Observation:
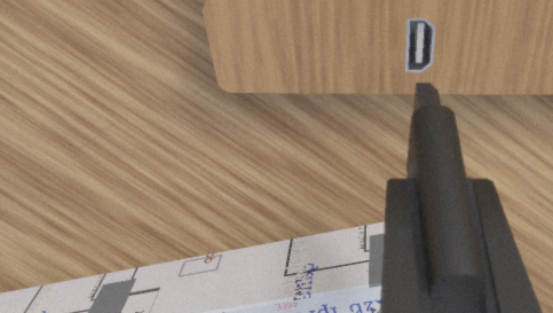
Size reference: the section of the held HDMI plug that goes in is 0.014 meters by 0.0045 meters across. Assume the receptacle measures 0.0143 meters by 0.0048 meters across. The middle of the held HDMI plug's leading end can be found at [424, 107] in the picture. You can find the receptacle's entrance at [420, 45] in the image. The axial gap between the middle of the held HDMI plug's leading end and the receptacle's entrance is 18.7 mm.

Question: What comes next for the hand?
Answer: Swing the held HDMI plug's rear end 3° to the left, pivoting on its tip. Then push it straight in.

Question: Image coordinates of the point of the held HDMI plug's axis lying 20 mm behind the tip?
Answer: [436, 188]

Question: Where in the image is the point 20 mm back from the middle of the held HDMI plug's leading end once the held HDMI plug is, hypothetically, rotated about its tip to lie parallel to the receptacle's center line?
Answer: [430, 188]

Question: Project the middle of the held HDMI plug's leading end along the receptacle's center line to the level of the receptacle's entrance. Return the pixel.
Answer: [419, 45]
